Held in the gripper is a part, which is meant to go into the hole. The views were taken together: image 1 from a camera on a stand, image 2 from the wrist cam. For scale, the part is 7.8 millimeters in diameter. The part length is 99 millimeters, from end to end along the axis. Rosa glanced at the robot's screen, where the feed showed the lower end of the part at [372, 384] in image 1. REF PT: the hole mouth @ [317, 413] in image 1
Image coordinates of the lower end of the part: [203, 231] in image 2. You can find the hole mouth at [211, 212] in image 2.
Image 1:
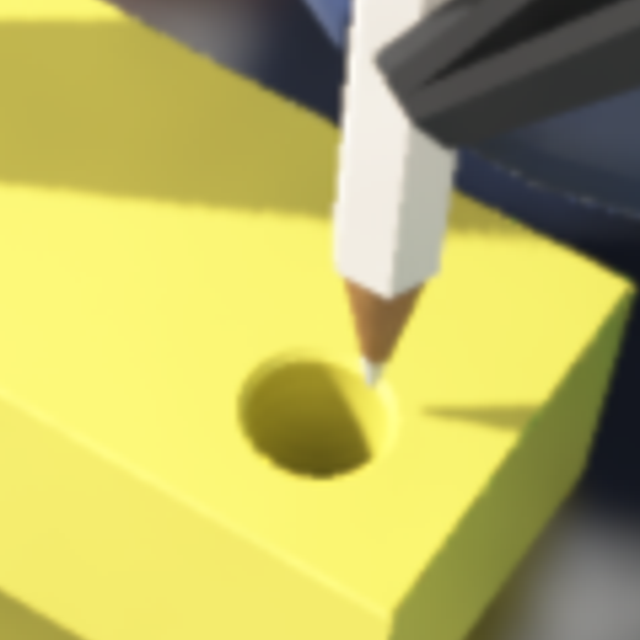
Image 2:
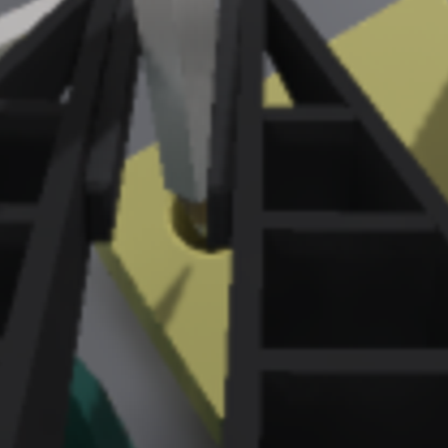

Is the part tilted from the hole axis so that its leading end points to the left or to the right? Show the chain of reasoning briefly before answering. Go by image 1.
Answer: Leading end at [372, 384]
30 mm back along its center line: [398, 149]
If it were straight, that would be at [423, 142]
The difference has a component of 23.6 px to the left
At about 15.66 px/mm, that's 23.6 / 15.66 = 1.5 mm
Its top leans asin(1.5 / 30) = 3° that way, so its leading end points to the right
Answer: right
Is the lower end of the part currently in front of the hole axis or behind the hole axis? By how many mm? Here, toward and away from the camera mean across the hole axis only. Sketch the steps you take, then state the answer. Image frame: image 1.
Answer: Image 1: leading end at [372, 384], hole at [317, 413]
Image 2: leading end at [203, 231], hole at [211, 212]
Let g be the gap along the axis, d the offset away from image 1's camera, and s the offset to the right in image 1
s ≈ 3.3 mm
In image 1 it looks 2.8 mm out along the axis: 0.54 g + 0.84 d - 0.01 s = 2.8
In image 2 it looks -2.2 mm out along the axis: 0.33 g - 0.66 d - 0.67 s = -2.2
Solving: g = 3.0 mm, d = 1.5 mm
Answer: 1.5 mm behind
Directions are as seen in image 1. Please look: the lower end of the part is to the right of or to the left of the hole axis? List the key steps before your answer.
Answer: Leading end at [372, 384], hole at [317, 413]
Gap along the axis ≈ 3.1 mm
Pushed straight in, it lands at [367, 406]
Its miss has a component of 47.8 px to the right
Scale that way ≈ 14.42 px/mm
Offset = 47.8 / 14.42 = 3.3 mm
Answer: right
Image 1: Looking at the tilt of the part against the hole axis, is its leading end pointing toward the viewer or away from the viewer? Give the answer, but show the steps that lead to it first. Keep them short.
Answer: Leading end at [372, 384]
30 mm back along its center line: [398, 149]
If it were straight, that would be at [423, 142]
The difference has a component of 11.9 px toward the viewer
At about 12.34 px/mm, that's 11.9 / 12.34 = 1.0 mm
Its top leans asin(1.0 / 30) = 2° that way, so its leading end points away from the viewer
Answer: away
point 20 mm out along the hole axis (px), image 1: [347, 259]
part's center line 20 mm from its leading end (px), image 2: [194, 161]
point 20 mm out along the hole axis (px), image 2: [203, 151]
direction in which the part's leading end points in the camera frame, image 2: [0.04, 0.53, 0.85]
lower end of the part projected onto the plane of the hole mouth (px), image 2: [204, 239]
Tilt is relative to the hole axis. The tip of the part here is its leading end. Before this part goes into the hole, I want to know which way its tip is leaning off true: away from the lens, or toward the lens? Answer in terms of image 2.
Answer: Toward the lens
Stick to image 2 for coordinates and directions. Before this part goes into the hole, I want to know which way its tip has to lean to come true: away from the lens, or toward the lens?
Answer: Away from the lens
